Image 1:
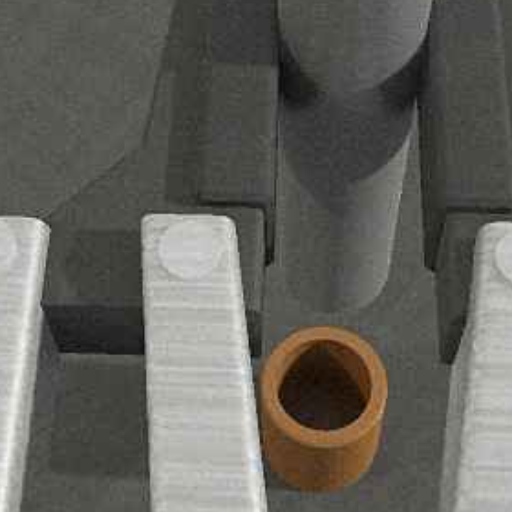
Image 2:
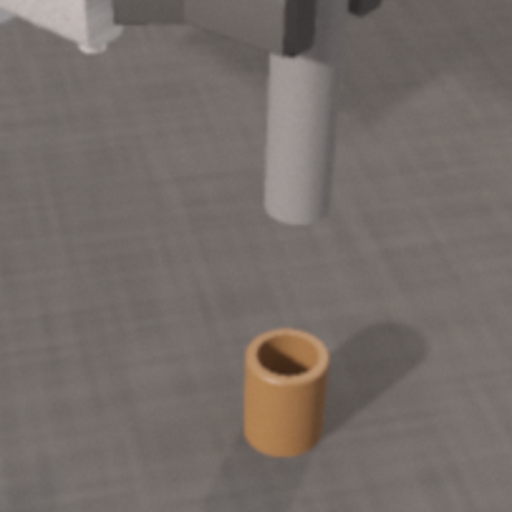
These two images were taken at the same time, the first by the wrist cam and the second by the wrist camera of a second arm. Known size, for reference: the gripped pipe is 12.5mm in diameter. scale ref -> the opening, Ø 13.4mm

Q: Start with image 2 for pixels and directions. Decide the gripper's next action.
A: It's lined up and straight, so push it straight in.
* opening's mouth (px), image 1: x=323, y=384
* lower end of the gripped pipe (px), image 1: x=334, y=263
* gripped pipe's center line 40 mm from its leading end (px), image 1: x=349, y=59
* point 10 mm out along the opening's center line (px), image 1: x=325, y=356
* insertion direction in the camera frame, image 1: [0.03, 0.56, 0.83]
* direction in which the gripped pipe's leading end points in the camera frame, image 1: [0.03, 0.56, 0.83]
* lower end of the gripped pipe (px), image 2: x=297, y=204
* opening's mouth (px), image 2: x=287, y=355
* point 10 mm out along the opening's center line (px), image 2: x=289, y=318
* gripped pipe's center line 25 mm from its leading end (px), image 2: x=305, y=79
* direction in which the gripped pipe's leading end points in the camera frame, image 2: [-0.02, 0.64, 0.77]
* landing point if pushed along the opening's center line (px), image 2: x=288, y=356
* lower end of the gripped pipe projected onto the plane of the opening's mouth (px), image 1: x=325, y=381
